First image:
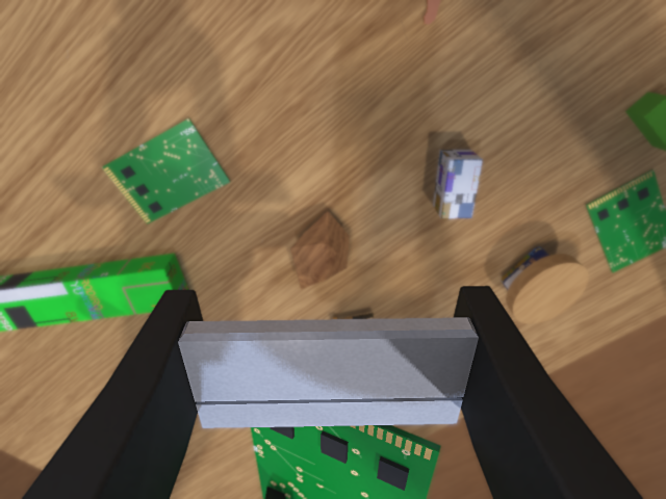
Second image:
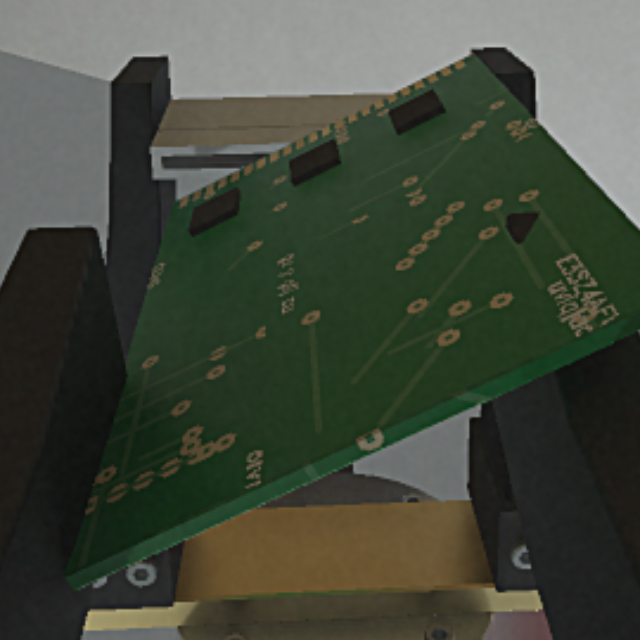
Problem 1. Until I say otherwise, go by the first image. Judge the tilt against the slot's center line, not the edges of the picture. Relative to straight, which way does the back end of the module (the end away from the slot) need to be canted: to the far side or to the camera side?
Camera side
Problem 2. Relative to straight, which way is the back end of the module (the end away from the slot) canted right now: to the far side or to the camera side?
Far side
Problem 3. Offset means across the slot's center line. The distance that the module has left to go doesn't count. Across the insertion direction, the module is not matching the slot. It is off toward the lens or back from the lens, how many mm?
Back from the lens, 4.7 mm.
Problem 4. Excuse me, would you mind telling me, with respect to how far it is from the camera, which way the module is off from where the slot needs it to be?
Too far from the camera
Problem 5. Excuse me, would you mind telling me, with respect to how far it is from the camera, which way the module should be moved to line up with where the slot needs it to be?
Nearer the camera
